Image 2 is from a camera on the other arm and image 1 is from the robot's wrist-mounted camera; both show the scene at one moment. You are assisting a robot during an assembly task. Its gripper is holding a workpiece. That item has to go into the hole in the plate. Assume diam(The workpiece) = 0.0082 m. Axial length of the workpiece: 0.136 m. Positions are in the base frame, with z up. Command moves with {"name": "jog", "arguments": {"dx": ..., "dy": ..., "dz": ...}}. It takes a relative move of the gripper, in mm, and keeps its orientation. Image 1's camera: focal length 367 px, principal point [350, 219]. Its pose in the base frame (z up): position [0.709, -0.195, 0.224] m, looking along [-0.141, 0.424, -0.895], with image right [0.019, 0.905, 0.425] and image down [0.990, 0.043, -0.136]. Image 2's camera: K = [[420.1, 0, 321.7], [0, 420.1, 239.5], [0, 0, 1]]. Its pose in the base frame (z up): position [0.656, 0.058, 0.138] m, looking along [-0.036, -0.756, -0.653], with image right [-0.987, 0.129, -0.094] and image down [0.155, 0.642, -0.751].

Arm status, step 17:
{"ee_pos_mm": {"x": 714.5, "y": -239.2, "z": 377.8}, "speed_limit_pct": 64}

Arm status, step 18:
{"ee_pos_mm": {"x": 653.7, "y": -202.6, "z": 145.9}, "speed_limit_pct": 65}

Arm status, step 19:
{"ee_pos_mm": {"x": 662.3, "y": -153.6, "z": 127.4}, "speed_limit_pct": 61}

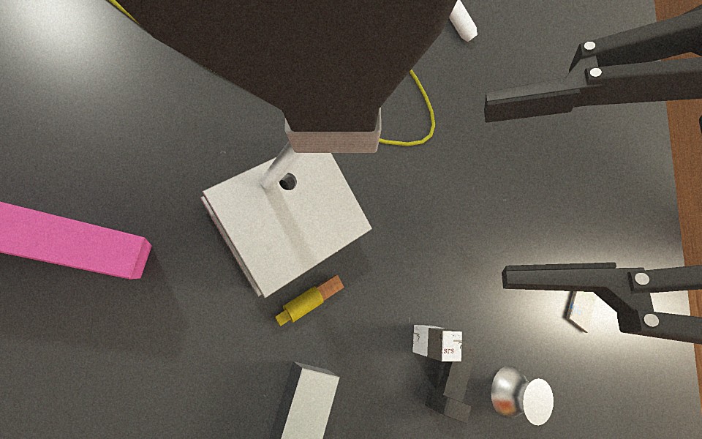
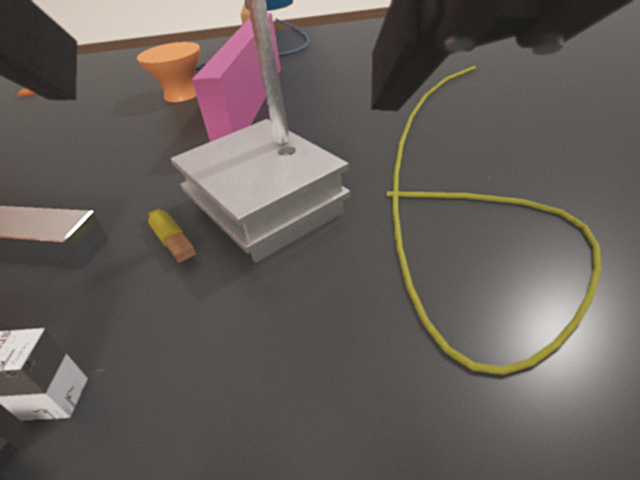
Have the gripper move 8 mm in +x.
{"name": "jog", "arguments": {"dx": 8.0, "dy": 0.0, "dz": 0.0}}
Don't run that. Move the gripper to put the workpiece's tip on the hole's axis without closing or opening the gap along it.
{"name": "jog", "arguments": {"dx": -1.4, "dy": 11.2, "dz": 0.0}}
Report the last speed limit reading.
61%
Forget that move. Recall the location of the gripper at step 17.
{"x": 714.5, "y": -239.2, "z": 377.8}
